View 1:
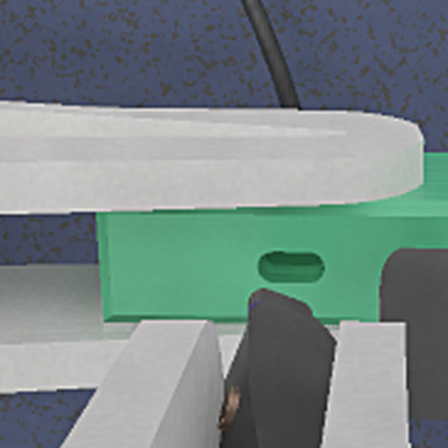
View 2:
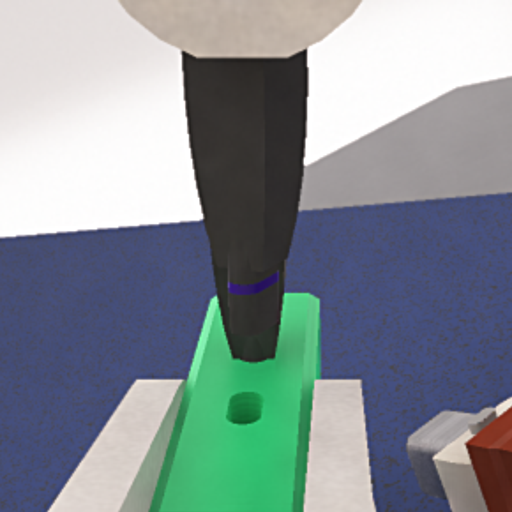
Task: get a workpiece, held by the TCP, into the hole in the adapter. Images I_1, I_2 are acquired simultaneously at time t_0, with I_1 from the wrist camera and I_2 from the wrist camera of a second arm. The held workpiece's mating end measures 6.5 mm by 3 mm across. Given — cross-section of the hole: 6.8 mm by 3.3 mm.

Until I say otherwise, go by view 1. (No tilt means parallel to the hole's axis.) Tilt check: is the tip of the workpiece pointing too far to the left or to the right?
left
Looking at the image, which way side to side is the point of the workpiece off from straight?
Left
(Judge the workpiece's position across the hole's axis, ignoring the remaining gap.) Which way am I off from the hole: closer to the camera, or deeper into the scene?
Deeper into the scene.
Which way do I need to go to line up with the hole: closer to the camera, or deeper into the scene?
Closer to the camera.
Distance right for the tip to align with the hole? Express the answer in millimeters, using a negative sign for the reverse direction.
0
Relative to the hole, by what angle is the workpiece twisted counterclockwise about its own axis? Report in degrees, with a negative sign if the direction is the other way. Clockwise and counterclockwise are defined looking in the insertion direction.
-23
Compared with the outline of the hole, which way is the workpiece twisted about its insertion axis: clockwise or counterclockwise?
It's twisted clockwise.
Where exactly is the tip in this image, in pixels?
(280, 308)
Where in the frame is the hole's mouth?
(290, 267)
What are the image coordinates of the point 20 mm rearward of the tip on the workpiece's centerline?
(281, 387)
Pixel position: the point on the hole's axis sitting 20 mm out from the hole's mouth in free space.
(274, 336)
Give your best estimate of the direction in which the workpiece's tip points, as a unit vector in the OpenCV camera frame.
[-0.09, -0.36, 0.93]
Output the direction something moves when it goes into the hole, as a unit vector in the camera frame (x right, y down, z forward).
[0.00, -0.35, 0.93]
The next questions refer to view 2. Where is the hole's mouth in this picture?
(245, 407)
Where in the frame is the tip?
(255, 326)
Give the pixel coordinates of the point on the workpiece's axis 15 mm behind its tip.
(250, 161)
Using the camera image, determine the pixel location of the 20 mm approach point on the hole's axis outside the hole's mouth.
(235, 205)
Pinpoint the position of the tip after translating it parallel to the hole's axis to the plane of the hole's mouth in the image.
(258, 409)
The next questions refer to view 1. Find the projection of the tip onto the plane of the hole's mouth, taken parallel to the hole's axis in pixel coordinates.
(287, 279)
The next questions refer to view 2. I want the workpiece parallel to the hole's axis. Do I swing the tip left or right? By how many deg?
1 degree right
